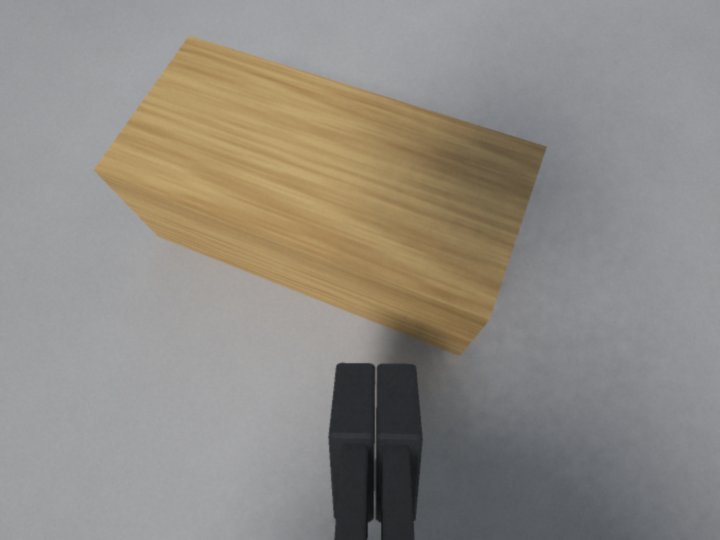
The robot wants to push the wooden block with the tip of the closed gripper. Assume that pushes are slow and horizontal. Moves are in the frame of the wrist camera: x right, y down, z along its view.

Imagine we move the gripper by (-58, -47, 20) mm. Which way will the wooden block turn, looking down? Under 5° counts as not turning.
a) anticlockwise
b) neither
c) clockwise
c

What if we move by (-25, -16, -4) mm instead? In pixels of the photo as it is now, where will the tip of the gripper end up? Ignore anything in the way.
(222, 311)
